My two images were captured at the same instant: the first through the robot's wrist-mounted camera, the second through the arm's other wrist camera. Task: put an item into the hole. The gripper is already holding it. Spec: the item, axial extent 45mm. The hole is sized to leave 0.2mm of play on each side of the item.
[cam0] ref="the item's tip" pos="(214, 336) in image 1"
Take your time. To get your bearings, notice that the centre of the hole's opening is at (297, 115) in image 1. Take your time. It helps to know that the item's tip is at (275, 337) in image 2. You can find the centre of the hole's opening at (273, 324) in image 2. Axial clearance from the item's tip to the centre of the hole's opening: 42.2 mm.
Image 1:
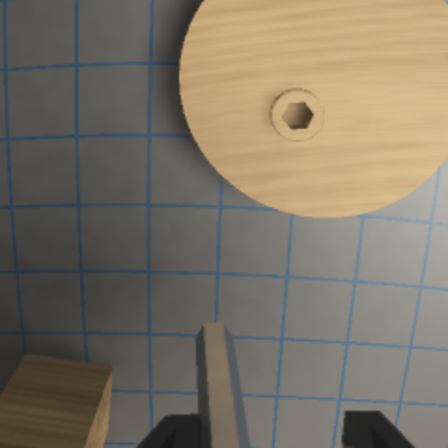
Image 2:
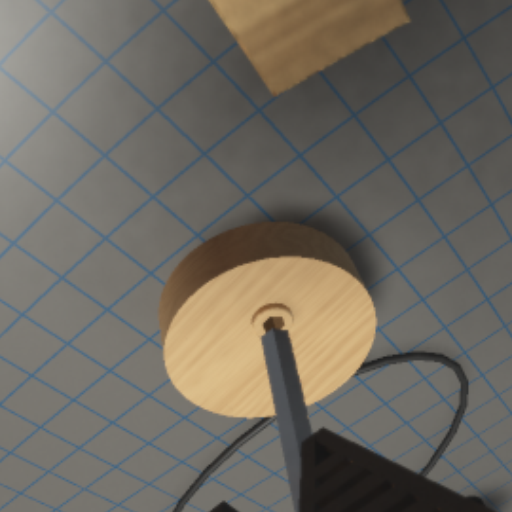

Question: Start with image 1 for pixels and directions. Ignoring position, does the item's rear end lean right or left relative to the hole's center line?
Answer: right
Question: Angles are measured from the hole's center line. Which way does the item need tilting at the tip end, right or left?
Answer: Right
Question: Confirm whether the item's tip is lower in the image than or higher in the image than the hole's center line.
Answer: lower
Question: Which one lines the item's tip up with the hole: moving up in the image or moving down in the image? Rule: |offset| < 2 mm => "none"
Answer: up
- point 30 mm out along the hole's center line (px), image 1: (310, 132)
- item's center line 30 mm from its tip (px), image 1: (223, 430)
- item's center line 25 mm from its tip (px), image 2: (298, 442)
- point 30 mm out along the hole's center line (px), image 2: (299, 405)
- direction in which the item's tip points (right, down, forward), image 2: [-0.14, -0.77, 0.62]
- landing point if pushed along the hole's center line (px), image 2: (237, 220)
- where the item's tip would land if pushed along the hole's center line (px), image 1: (222, 260)
